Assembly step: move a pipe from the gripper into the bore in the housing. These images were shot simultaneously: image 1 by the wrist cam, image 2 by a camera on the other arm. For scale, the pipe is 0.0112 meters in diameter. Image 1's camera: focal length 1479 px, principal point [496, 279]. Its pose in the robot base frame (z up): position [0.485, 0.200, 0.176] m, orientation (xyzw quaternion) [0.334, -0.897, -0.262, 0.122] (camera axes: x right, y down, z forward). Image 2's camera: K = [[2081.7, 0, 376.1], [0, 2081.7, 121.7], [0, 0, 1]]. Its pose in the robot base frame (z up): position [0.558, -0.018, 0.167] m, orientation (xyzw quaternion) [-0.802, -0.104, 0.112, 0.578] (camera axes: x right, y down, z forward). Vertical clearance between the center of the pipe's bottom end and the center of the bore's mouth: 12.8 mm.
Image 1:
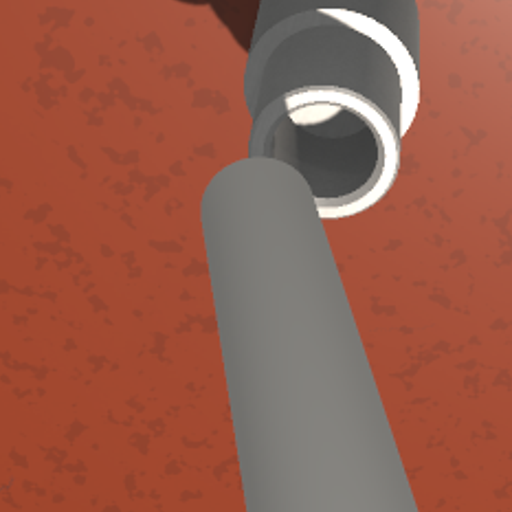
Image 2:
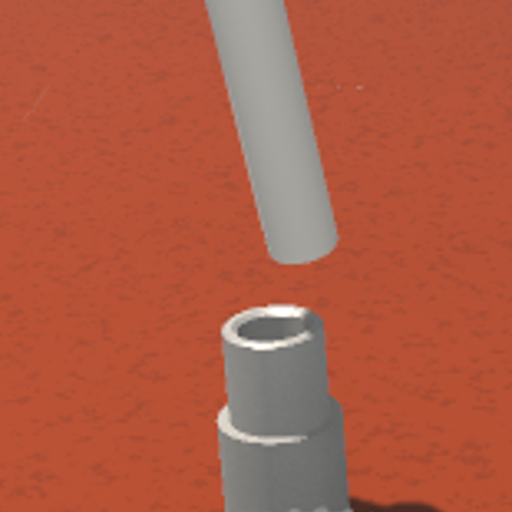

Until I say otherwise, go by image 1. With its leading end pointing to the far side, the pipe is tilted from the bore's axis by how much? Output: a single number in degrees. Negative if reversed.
9.1

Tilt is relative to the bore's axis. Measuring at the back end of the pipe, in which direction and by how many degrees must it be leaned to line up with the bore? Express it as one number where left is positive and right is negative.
+9.6°

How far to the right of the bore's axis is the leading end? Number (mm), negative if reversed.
-5.9
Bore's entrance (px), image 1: [324, 155]
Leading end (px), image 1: [258, 209]
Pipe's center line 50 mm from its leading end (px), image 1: [326, 489]
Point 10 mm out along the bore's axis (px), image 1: [319, 203]
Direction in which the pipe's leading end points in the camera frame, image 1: [-0.24, -0.43, 0.87]
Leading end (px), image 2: [303, 244]
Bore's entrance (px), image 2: [272, 324]
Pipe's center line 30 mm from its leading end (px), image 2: [263, 78]
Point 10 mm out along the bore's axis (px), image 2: [267, 266]
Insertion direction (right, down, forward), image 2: [0.06, 0.95, 0.31]
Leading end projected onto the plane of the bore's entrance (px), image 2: [308, 319]
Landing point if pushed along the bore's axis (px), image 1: [268, 148]

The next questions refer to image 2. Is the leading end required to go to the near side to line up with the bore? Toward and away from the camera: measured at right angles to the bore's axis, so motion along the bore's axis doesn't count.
Yes
